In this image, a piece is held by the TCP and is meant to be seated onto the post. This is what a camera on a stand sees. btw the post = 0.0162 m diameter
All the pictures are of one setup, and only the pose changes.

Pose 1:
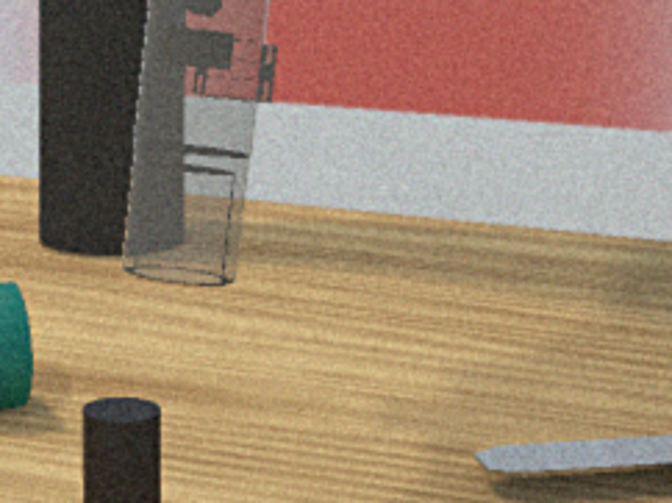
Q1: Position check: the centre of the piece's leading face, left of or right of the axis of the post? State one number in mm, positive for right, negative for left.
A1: 11

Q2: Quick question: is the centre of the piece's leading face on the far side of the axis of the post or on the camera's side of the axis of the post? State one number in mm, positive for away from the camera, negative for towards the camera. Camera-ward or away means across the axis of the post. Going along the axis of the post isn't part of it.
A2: -13

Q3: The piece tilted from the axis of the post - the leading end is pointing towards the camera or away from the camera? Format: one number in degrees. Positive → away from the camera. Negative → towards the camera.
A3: -7

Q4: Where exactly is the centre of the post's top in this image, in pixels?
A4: (121, 409)

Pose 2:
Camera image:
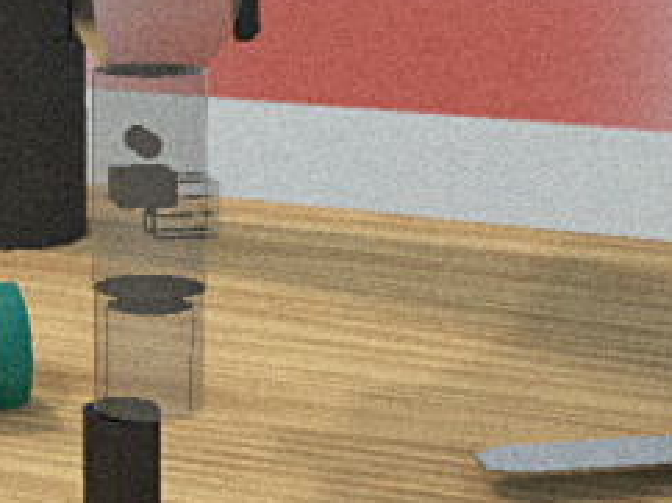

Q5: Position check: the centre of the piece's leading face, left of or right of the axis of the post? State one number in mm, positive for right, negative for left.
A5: 6

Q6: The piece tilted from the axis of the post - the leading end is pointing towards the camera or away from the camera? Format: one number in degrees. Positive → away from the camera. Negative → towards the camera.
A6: -2

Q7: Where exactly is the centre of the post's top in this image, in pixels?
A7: (121, 409)

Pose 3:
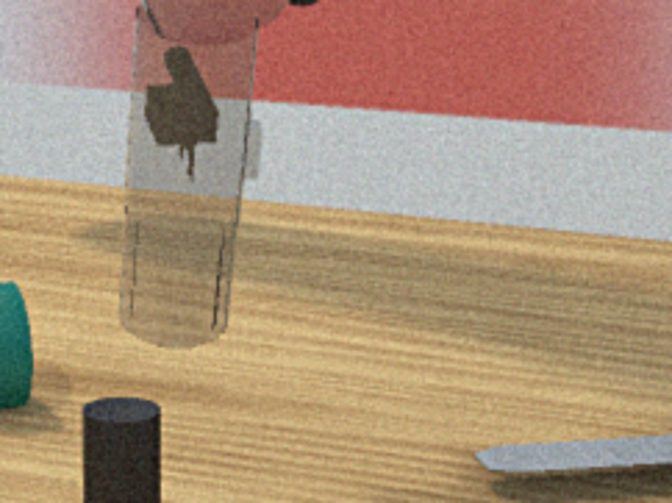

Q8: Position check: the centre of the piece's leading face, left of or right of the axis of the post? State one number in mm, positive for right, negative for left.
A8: 11

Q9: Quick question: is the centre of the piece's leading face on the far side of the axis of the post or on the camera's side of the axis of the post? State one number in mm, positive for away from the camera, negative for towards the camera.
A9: 3

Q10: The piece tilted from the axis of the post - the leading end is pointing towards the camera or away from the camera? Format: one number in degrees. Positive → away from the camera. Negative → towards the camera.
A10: 20

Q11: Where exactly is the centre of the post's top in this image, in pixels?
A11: (121, 409)

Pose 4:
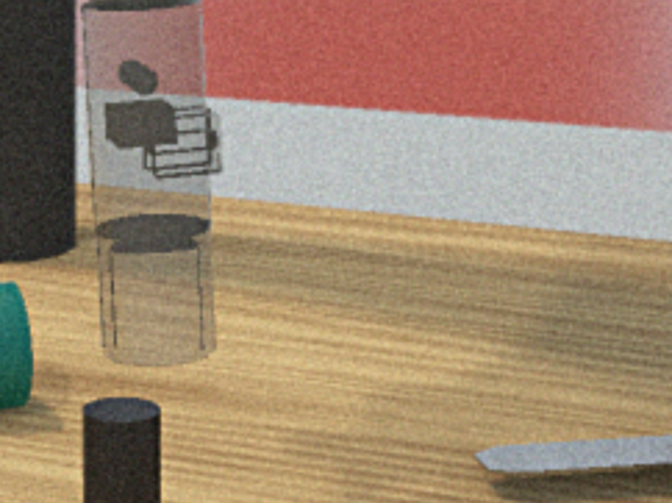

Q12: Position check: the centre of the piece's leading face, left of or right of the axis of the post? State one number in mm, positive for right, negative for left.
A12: 8

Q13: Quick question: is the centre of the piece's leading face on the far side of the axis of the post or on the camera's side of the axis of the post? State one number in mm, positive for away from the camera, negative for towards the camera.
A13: -12

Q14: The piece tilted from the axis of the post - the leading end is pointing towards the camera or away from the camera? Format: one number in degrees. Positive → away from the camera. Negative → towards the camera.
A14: 0

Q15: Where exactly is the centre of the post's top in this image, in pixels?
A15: (121, 409)

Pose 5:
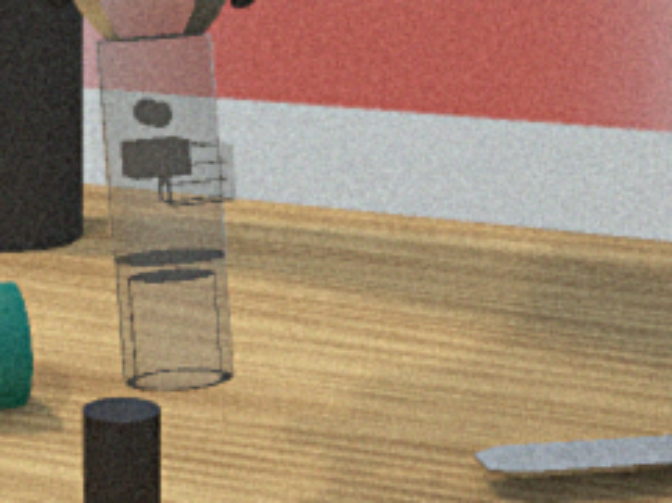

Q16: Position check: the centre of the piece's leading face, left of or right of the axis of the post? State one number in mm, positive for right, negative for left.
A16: 12

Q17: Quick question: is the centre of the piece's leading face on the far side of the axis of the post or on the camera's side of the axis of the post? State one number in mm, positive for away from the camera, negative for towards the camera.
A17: -3

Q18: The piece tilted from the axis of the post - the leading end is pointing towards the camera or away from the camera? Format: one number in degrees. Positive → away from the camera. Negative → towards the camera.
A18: -6

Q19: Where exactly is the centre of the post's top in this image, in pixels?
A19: (121, 409)

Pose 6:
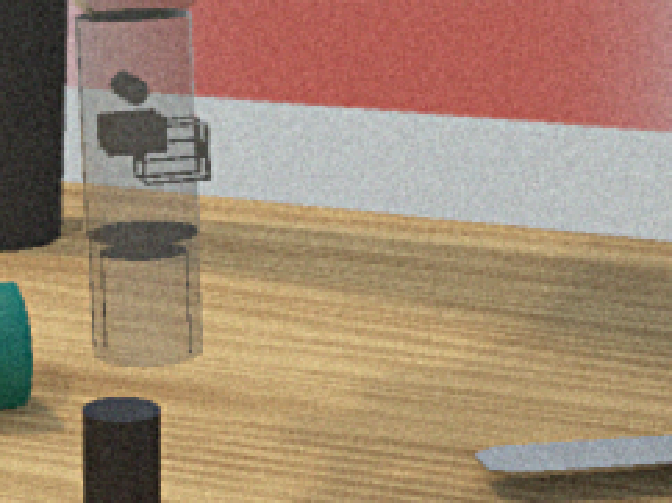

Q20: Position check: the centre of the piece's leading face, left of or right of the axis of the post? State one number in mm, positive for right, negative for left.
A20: 5

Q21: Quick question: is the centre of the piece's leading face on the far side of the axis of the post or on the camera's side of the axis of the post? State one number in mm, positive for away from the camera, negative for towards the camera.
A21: 1

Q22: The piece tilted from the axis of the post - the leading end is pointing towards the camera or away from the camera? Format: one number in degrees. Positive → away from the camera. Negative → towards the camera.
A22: -1

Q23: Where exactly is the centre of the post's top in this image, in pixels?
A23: (121, 409)
